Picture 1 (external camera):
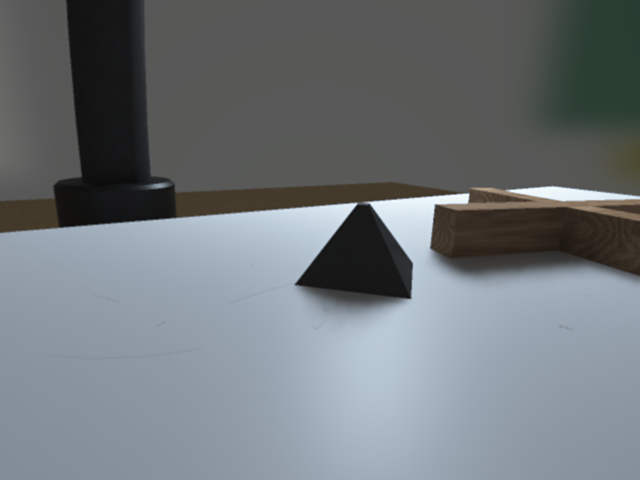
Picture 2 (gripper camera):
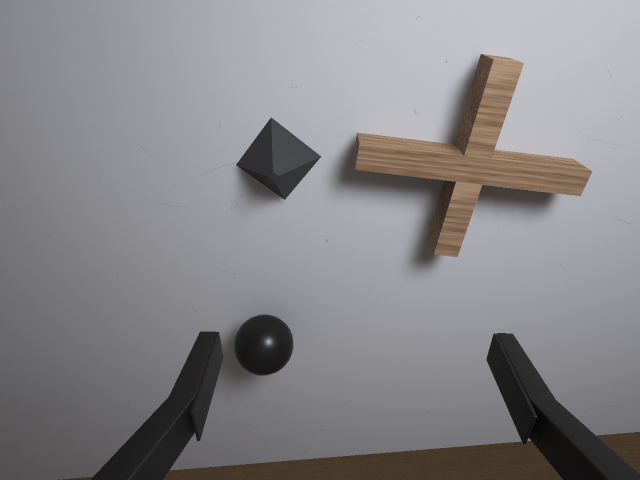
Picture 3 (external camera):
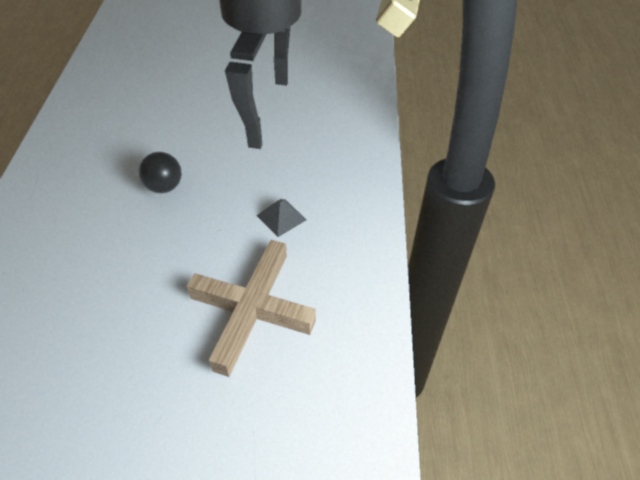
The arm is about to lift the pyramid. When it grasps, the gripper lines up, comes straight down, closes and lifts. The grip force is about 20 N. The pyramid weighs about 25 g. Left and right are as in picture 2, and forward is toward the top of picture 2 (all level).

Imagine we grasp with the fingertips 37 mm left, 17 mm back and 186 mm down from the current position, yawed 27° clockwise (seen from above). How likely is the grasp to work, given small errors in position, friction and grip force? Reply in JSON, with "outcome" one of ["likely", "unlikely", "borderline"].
{"outcome": "borderline"}
